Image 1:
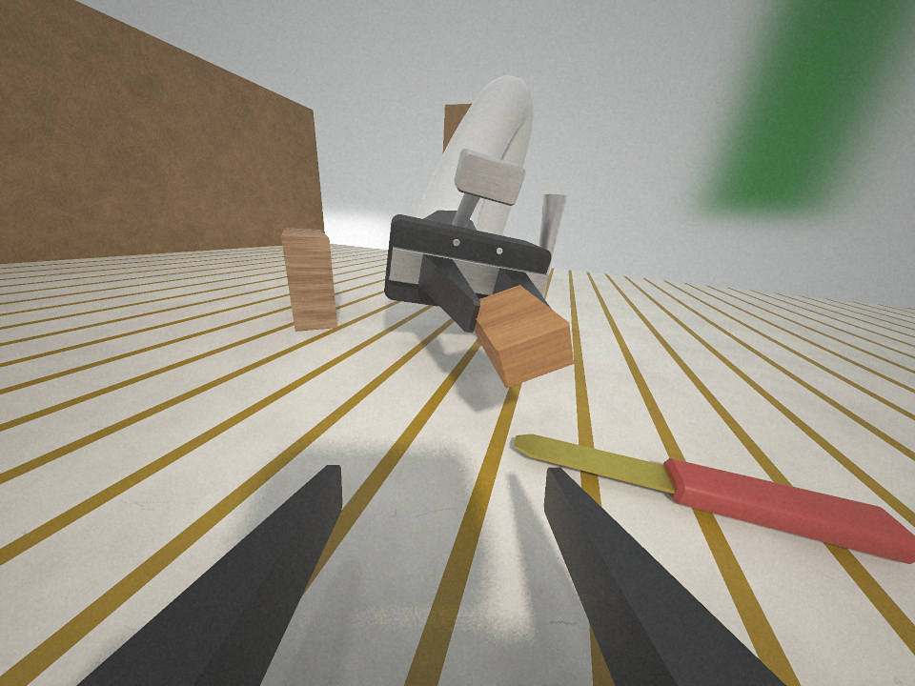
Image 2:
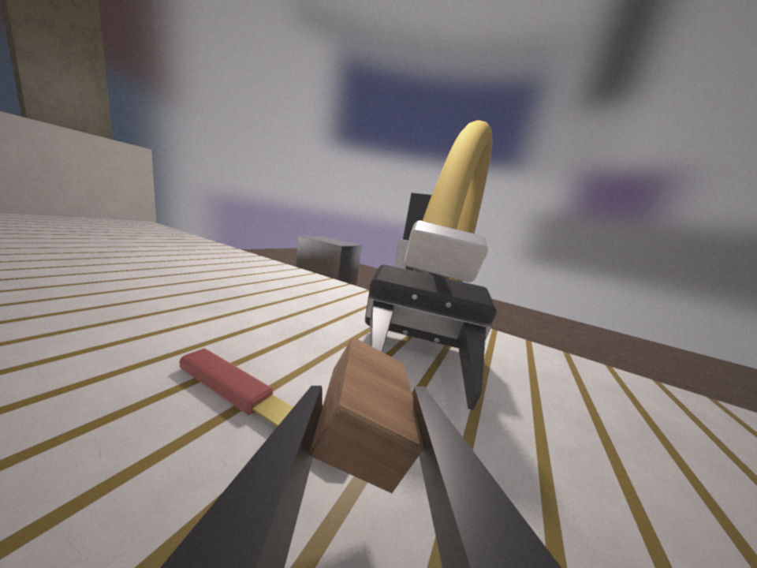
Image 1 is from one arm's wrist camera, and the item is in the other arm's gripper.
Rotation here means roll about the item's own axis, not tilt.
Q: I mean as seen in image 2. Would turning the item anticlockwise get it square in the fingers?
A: Yes
